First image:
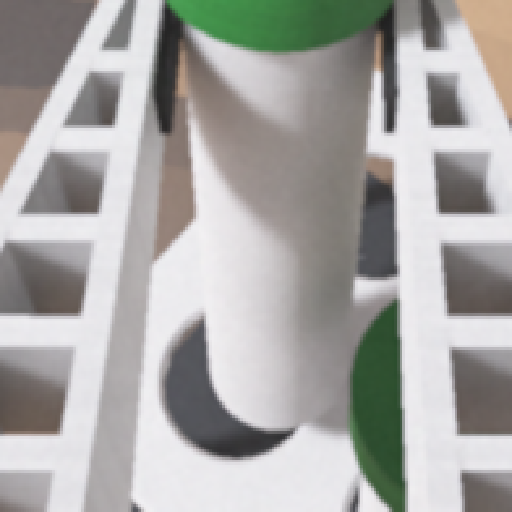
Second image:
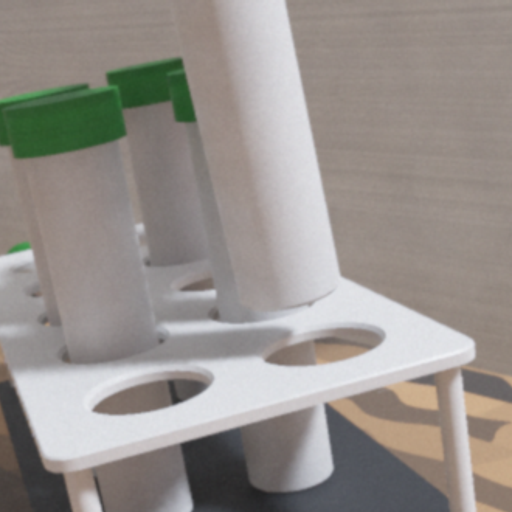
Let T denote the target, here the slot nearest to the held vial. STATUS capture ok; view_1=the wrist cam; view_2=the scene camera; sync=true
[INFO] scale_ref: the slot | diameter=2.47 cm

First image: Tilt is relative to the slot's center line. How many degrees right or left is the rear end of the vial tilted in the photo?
2° right.
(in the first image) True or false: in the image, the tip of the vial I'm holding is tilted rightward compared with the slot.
False
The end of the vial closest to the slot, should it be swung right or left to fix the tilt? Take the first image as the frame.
It should be swung right.
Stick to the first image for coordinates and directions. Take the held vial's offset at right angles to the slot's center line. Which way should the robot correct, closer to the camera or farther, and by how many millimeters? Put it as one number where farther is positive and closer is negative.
+3 mm
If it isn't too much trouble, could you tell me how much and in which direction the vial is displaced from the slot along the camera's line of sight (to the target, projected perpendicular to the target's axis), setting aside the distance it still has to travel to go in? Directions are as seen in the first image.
3 mm toward the camera
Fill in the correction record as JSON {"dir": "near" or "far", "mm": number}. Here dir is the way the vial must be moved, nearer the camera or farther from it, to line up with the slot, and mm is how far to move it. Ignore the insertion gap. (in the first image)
{"dir": "far", "mm": 3}
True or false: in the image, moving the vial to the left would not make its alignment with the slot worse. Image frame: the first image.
True
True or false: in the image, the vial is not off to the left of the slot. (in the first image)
True
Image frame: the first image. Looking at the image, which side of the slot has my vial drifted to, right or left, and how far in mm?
Right, 6 mm
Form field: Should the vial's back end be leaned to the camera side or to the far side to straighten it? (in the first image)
The back end should be leaned 3° to the camera side.
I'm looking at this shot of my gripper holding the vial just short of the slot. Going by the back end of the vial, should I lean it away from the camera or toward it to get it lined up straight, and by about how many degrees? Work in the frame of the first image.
Toward the camera, 3°
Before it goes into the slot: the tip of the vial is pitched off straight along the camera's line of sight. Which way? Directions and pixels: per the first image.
Toward the lens
